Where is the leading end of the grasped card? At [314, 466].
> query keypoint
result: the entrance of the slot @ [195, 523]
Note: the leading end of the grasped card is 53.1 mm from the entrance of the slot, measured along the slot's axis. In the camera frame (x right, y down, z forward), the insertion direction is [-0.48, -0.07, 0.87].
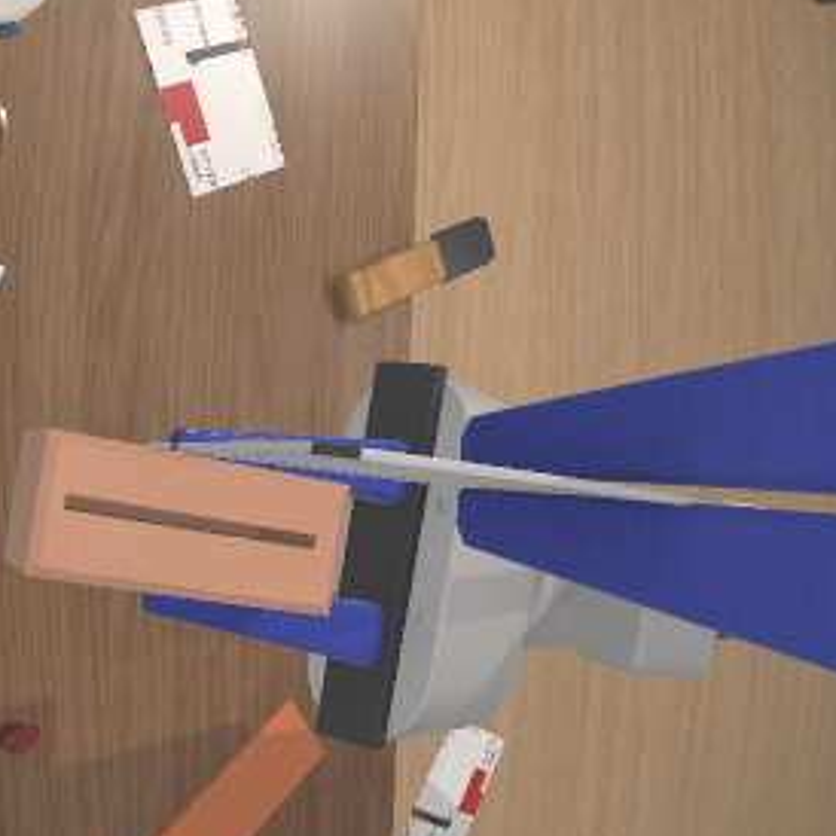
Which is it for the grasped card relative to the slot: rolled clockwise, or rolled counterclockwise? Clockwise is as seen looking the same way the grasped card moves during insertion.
counterclockwise

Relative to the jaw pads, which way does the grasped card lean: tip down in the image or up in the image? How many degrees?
up, 1 degree

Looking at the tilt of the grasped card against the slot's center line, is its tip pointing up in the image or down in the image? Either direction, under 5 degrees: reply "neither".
neither

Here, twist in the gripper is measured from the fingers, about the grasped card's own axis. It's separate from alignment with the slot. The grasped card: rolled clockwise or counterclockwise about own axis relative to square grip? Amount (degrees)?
clockwise, 4 degrees

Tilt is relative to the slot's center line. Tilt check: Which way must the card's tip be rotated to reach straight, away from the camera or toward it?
The tip must be rotated 8° toward the camera.

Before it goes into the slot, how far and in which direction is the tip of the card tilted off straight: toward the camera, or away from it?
8° away from the camera

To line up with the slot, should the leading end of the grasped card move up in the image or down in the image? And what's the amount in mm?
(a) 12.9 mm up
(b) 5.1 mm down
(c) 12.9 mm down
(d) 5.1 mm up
c

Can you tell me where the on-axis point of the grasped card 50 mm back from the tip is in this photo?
[444, 476]

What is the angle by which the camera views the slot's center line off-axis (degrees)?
19 degrees

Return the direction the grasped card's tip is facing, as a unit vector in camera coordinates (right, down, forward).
[-0.36, -0.07, 0.93]

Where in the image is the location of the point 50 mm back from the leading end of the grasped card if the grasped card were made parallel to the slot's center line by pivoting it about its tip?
[495, 474]

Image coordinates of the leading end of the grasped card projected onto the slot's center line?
[299, 546]

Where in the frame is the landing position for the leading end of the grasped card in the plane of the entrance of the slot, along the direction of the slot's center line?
[206, 462]
